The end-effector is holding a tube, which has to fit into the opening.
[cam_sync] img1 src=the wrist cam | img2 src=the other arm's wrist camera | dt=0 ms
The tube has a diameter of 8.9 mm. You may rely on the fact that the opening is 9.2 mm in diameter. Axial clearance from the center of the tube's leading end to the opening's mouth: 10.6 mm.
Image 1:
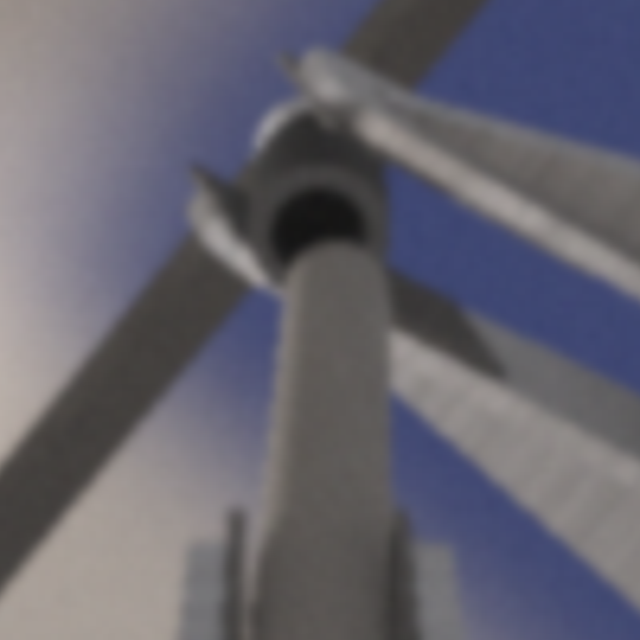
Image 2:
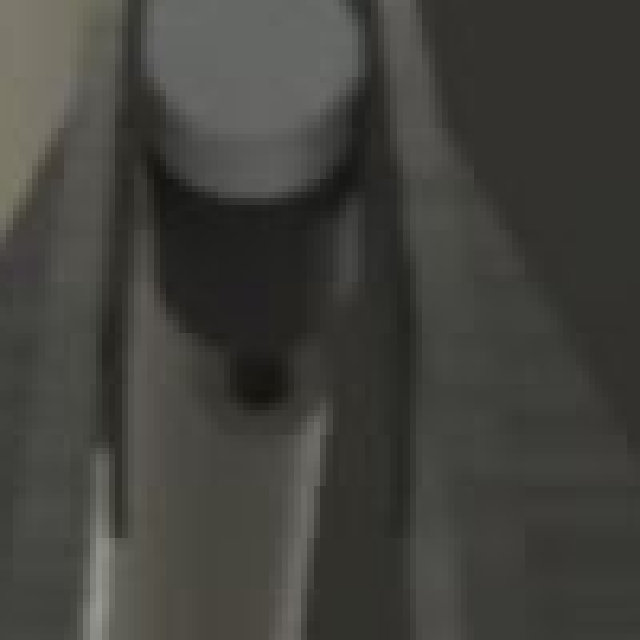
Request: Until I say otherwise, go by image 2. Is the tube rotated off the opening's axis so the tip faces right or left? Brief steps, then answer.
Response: Tip at (260, 375)
30 mm back along its center line: (246, 554)
If it were straight, that would be at (262, 574)
The difference has a component of 15.9 px left
At about 13.57 px/mm, that's 15.9 / 13.57 = 1.2 mm
Its tail end leans asin(1.2 / 30) = 2° that way, so its tip points right
So: right
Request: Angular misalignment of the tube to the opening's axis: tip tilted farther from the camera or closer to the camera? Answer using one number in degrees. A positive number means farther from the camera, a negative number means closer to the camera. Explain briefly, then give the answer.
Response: Tip at (260, 375)
30 mm back along its center line: (246, 554)
If it were straight, that would be at (262, 574)
The difference has a component of 19.8 px farther from the camera
At about 13.56 px/mm, that's 19.8 / 13.56 = 1.5 mm
Its tail end leans asin(1.5 / 30) = 3° that way, so its tip points closer to the camera
So: -3
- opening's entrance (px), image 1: (319, 234)
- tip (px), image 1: (337, 293)
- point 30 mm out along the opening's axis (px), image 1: (317, 355)
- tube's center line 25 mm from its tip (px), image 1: (333, 385)
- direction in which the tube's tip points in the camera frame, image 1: [0.01, -0.16, 0.99]
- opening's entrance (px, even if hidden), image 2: (252, 259)
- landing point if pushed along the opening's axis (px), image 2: (260, 294)
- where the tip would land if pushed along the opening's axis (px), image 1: (337, 252)
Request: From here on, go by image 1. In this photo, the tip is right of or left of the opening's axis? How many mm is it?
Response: 1.6 mm right
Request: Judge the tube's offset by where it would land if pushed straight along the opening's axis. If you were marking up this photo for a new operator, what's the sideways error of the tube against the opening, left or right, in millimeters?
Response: Right, 1.6 mm
